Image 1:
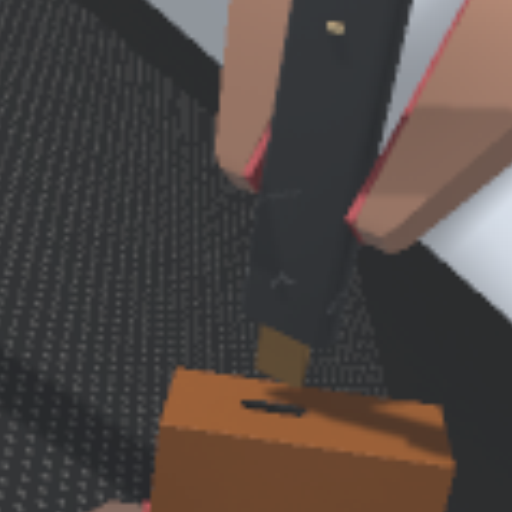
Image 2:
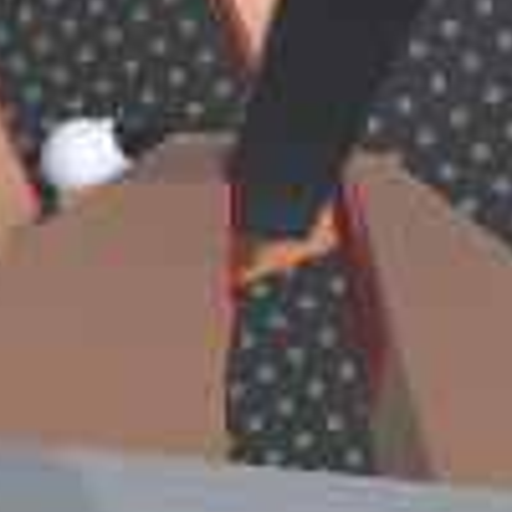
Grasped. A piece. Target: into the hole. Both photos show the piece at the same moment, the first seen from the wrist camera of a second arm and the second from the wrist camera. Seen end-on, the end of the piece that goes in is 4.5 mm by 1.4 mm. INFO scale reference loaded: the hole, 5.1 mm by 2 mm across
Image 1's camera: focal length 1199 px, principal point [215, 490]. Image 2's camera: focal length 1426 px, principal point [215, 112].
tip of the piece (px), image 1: [278, 374]
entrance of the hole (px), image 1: [273, 407]
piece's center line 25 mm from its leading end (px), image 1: [335, 80]
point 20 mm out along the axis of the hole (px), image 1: [313, 157]
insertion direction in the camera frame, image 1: [-0.13, 0.89, 0.45]
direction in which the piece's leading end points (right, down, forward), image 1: [-0.12, 0.74, 0.67]
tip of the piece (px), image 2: [254, 236]
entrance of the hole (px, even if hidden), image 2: [239, 210]
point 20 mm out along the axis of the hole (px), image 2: [300, 197]
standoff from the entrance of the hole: 1.9 mm
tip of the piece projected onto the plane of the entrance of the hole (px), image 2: [249, 237]
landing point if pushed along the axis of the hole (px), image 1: [275, 396]
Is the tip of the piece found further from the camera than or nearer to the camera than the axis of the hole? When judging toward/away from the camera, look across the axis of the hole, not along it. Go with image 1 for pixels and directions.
further
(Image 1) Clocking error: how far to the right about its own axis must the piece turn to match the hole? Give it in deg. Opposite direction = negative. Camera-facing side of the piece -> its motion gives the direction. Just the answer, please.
28
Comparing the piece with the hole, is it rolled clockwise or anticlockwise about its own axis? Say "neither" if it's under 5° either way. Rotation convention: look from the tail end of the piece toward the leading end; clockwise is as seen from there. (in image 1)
clockwise
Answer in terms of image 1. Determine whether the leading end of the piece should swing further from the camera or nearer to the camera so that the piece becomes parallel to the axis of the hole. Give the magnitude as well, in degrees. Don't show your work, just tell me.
nearer, 15°
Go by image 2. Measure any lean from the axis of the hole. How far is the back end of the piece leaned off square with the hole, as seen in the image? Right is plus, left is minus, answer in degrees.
-7°
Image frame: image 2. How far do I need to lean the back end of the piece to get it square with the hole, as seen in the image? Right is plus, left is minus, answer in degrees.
7°
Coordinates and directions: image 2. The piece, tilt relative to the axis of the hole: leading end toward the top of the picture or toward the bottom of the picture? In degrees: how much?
down, 14°
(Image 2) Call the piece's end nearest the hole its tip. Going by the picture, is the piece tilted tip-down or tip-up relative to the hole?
tip-down
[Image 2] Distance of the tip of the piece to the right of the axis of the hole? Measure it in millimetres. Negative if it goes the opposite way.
0.9
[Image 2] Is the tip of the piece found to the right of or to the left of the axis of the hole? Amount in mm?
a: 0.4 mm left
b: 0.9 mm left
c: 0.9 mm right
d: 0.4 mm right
c
